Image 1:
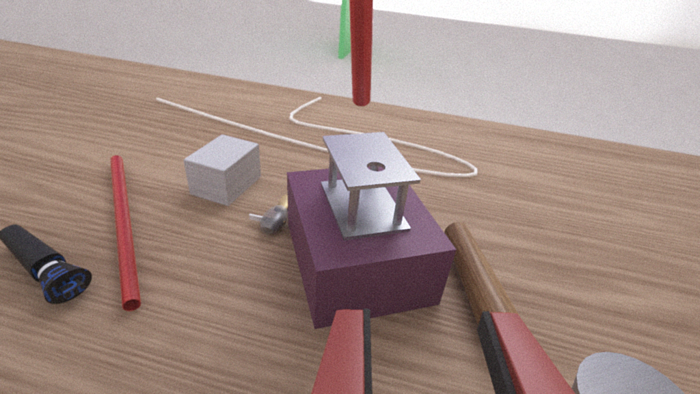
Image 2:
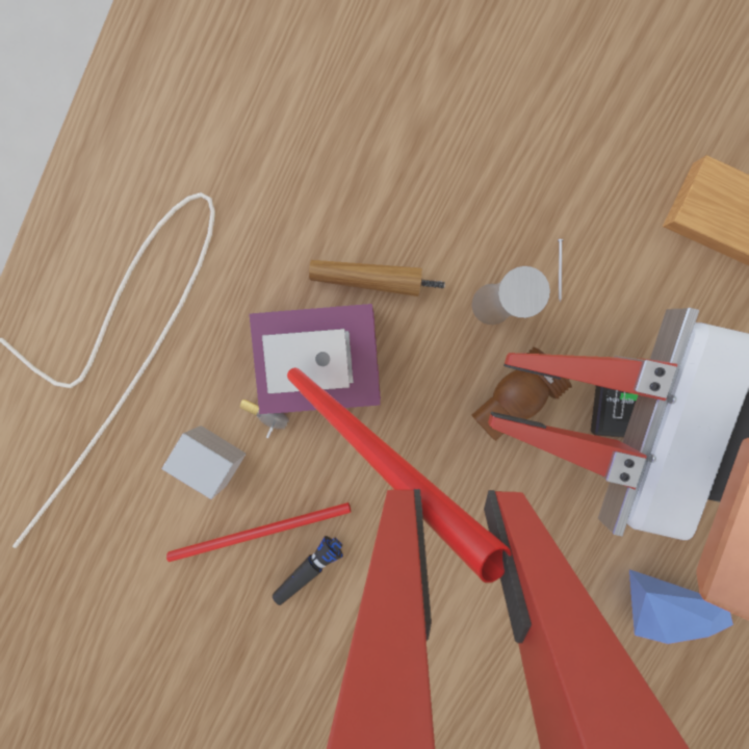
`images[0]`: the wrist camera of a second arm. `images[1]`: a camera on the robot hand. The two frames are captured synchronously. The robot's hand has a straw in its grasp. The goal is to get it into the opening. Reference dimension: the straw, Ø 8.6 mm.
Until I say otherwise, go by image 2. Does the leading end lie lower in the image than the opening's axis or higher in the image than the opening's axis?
Lower
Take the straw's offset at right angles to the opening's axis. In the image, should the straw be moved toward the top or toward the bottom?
Top
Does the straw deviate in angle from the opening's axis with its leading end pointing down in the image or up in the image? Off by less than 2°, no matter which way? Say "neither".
Up
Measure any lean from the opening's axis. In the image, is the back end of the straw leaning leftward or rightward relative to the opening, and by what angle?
Rightward, 27.2°
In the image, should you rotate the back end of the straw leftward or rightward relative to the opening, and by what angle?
Leftward, 27.2°
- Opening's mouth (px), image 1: [376, 166]
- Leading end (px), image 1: [361, 99]
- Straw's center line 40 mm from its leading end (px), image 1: [361, 29]
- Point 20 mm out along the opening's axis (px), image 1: [380, 129]
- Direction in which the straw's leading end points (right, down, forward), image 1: [0.03, 0.44, 0.90]
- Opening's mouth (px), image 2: [322, 359]
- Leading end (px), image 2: [294, 375]
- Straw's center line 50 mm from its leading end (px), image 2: [324, 403]
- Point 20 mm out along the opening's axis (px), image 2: [317, 360]
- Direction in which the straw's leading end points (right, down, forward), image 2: [-0.45, -0.25, 0.86]
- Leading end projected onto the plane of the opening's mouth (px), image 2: [305, 371]
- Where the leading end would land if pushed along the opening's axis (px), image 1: [356, 156]
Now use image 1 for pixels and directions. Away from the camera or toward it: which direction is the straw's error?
Away from the camera.
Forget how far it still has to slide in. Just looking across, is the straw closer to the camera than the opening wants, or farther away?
farther away
